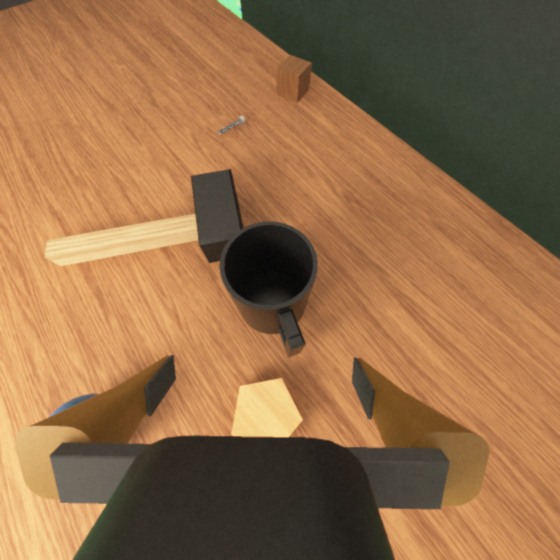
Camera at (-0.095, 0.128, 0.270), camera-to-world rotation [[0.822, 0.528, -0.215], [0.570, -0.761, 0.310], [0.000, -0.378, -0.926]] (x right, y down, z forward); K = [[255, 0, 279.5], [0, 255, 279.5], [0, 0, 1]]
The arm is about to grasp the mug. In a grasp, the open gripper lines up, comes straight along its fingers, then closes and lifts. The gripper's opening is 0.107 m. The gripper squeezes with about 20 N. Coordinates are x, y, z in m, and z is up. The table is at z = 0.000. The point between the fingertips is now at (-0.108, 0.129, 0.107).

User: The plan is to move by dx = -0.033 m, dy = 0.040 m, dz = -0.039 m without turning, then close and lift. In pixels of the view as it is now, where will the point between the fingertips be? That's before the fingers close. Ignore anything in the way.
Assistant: (262, 304)

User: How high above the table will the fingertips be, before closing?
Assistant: 0.069 m

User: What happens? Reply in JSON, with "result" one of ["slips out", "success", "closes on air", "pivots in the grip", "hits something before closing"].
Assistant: {"result": "success"}
